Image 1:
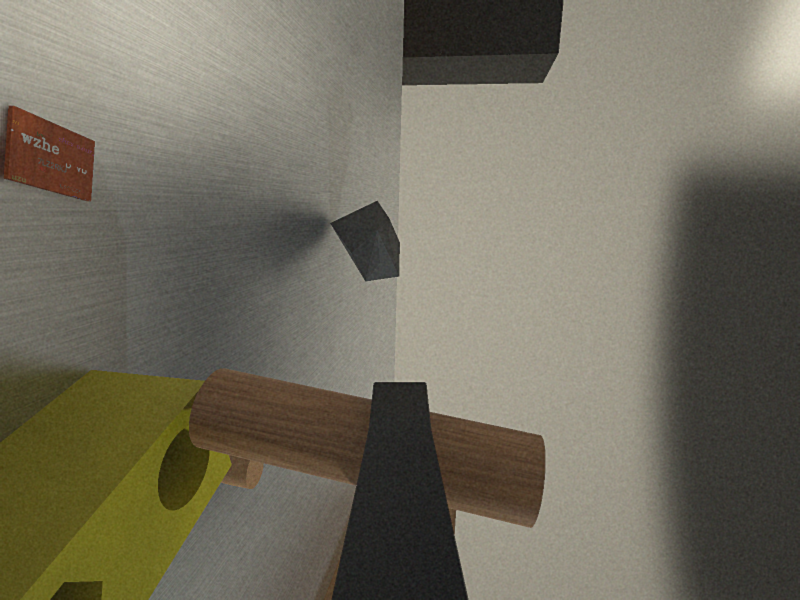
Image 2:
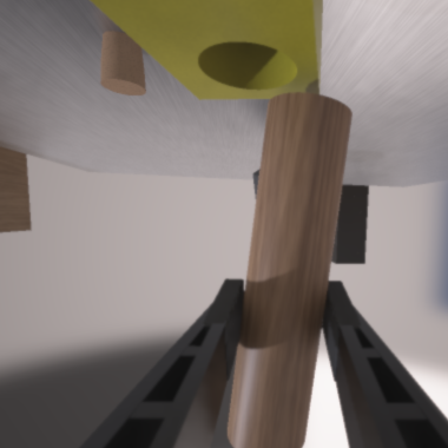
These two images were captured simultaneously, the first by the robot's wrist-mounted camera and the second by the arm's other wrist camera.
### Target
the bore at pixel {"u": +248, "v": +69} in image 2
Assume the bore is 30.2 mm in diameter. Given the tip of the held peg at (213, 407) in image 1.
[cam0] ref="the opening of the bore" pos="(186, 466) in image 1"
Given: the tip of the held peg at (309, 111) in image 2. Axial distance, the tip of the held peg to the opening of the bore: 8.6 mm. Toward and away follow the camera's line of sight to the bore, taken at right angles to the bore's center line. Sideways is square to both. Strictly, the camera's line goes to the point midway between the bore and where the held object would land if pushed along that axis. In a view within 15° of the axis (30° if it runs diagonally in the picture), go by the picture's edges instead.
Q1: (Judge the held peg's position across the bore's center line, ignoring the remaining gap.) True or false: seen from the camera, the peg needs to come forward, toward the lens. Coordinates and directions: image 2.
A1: True
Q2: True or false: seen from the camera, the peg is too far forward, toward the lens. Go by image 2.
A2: False
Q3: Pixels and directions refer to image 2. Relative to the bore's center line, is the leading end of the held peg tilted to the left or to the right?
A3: right
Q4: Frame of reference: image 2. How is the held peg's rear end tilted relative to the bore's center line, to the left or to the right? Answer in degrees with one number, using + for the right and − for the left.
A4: -6
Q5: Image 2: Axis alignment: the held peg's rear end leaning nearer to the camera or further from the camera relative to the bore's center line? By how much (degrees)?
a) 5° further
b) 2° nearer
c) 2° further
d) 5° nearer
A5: b
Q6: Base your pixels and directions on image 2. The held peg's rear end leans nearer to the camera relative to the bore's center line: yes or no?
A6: yes
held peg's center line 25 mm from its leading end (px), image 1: (276, 421)
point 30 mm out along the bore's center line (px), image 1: (261, 476)
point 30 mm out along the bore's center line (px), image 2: (247, 168)
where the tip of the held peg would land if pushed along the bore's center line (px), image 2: (310, 86)
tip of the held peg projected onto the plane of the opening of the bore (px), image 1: (193, 405)
